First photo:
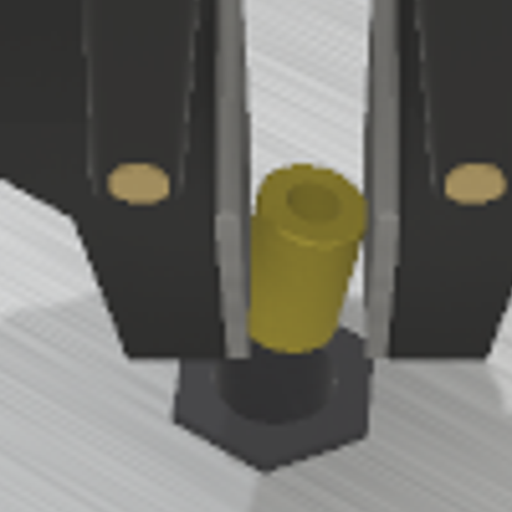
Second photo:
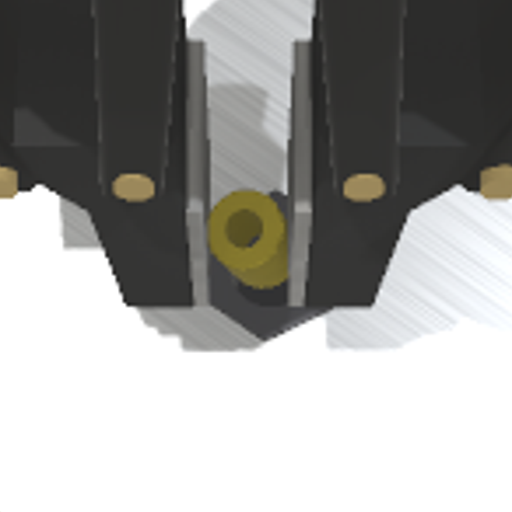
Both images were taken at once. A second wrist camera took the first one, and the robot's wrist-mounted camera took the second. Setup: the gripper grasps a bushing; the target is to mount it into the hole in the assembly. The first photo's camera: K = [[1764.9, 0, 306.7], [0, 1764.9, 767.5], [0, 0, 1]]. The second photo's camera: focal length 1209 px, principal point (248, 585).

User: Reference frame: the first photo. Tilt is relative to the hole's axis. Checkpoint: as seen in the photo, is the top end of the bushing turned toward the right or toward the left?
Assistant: right

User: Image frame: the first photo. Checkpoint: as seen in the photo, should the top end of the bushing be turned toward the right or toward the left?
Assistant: left

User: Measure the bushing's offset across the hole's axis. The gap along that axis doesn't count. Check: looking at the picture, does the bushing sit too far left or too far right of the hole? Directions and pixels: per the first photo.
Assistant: Too far right

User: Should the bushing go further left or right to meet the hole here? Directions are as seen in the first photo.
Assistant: left

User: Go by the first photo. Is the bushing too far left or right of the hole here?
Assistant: right
